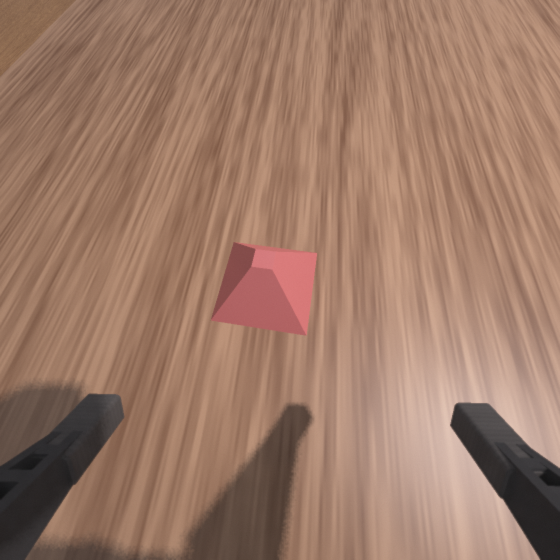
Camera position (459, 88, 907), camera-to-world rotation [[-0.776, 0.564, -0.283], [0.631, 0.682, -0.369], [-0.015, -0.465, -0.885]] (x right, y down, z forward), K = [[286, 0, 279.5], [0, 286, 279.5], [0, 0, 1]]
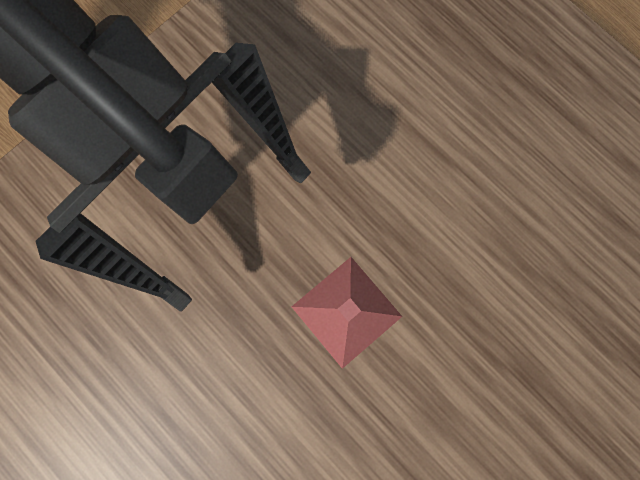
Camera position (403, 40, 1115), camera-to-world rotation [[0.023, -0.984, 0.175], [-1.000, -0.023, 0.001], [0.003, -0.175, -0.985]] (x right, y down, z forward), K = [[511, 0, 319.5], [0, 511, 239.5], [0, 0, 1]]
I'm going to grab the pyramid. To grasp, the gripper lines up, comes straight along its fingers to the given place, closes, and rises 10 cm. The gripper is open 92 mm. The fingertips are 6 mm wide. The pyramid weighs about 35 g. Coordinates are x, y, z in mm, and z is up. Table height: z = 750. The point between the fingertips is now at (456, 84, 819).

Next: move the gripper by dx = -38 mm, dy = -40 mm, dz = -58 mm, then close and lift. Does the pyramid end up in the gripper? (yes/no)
no

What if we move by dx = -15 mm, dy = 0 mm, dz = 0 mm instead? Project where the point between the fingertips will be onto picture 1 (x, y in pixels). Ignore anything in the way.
(325, 373)

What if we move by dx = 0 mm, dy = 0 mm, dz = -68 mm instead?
(285, 418)
